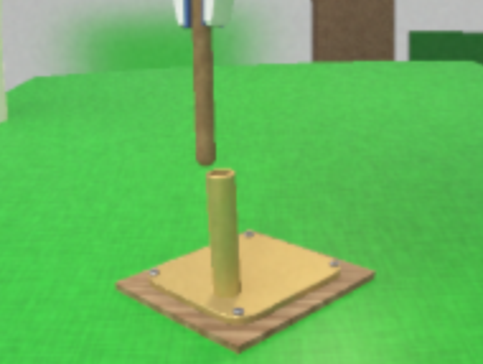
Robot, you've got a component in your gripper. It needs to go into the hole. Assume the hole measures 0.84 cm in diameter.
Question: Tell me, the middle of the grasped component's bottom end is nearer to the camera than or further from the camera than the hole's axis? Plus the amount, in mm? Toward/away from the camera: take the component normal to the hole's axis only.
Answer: Unclear from this view: probably between 4.0 mm further and 20.0 mm further. I'd look again from closer, or from another side.
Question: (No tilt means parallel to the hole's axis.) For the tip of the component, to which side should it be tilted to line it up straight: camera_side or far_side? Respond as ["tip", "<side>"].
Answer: ["tip", "far_side"]
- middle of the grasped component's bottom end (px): x=206, y=166
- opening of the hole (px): x=220, y=172
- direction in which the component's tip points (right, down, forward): [0.02, 0.99, 0.14]
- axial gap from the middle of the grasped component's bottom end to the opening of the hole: 1.1 mm
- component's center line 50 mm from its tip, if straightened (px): x=199, y=44
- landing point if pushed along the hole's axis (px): x=206, y=169
